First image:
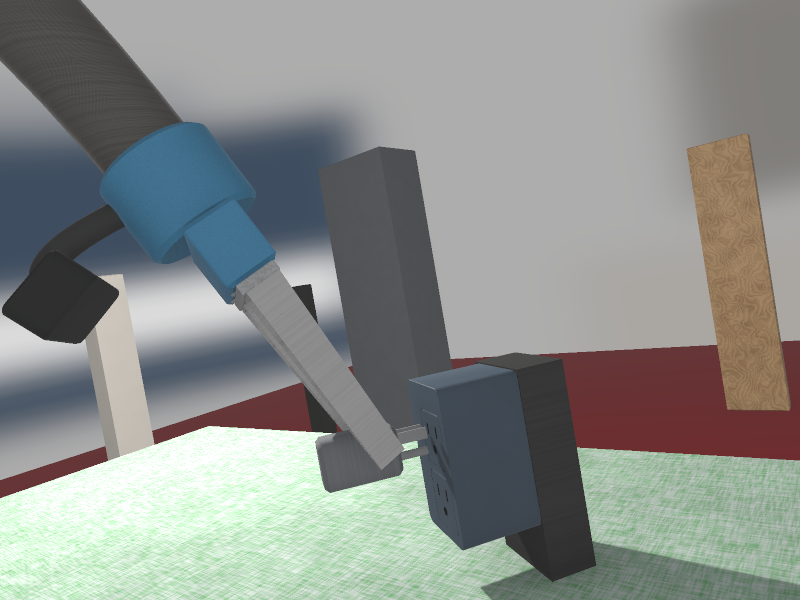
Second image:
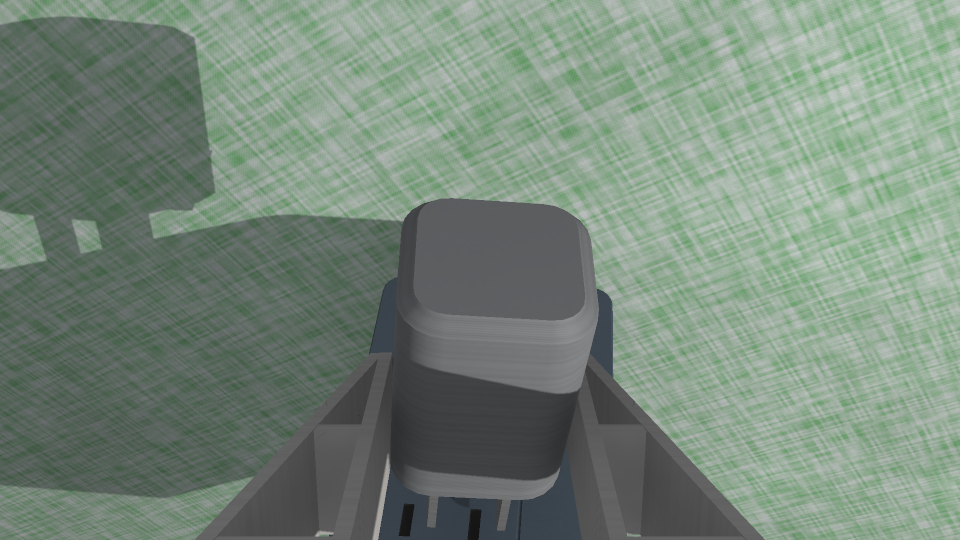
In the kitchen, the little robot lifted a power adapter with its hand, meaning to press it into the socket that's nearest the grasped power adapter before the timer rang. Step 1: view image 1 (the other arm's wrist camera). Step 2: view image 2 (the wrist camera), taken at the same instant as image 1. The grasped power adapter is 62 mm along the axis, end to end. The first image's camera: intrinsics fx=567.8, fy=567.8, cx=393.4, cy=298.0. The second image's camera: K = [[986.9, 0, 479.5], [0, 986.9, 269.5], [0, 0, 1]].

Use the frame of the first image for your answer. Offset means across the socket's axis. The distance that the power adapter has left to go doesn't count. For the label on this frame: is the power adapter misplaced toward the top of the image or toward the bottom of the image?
Top
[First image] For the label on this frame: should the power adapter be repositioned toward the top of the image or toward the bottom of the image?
Bottom
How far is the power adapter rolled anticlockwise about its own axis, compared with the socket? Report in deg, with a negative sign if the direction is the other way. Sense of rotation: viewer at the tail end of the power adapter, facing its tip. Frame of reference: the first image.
5
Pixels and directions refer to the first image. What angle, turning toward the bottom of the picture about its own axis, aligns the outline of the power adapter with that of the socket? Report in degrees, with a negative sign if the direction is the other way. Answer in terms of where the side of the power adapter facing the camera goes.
5
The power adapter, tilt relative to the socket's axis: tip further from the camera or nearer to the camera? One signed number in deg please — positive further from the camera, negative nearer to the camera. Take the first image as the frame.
-5
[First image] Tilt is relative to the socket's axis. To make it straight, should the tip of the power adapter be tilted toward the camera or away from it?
The tip should be tilted 5° away from the camera.
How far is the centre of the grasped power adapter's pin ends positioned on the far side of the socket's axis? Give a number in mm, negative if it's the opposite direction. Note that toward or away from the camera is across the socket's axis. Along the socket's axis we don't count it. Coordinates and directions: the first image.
4.2
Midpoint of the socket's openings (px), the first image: (433,439)
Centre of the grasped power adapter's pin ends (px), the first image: (426,439)
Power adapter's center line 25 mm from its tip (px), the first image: (384,449)
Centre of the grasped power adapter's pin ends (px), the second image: (466,490)
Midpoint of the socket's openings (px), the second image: (443,498)
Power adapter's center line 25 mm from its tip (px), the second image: (477,410)
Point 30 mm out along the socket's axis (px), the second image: (439,401)
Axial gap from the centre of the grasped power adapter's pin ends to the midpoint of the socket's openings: 2.9 mm
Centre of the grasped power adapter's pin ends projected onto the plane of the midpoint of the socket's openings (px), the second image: (466,498)
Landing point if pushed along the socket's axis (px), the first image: (430,438)
